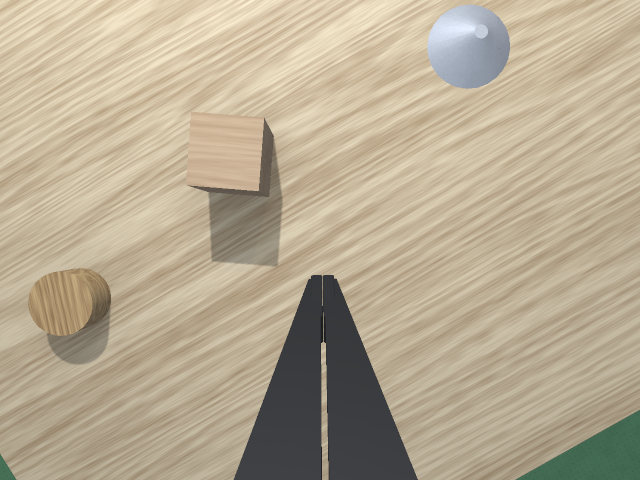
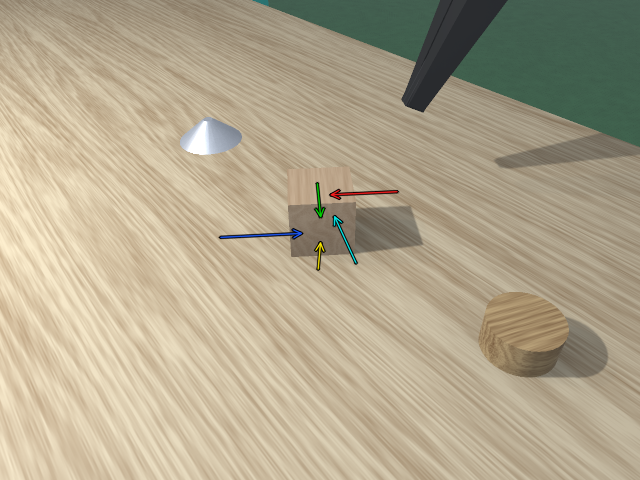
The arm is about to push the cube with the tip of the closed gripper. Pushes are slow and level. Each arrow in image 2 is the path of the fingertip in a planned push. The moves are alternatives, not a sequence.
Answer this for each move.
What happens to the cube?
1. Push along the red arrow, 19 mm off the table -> It slides, and turns counterclockwise by about 25° (seen from above).
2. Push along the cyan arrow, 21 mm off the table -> It slides, and turns counterclockwise by about 25° (seen from above).
